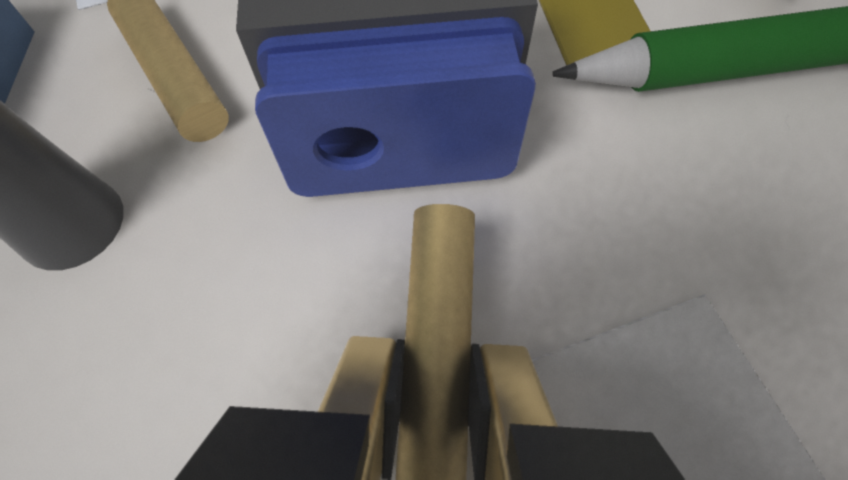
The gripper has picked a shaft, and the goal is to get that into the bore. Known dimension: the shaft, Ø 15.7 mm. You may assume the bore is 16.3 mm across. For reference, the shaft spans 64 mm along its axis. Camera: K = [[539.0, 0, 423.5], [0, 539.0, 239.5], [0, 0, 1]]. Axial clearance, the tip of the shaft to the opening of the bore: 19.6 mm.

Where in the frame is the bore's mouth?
[348, 149]
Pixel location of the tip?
[444, 215]
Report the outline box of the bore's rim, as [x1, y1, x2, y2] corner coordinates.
[317, 129, 379, 168]
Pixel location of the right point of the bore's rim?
[379, 147]
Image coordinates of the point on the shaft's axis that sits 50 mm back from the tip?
[433, 421]
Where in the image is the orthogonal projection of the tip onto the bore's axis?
[352, 214]
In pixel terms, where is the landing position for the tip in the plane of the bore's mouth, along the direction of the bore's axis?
[435, 152]
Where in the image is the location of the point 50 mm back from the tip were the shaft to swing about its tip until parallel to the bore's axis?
[473, 417]
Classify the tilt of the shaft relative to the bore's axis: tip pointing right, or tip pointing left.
Right
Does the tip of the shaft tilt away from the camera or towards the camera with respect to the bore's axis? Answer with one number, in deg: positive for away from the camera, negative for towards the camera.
-10
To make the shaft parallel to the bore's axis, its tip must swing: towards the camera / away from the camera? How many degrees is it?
Away, 10°
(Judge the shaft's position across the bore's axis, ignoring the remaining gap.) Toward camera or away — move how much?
5 mm toward the camera.
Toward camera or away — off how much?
5 mm away from the camera.
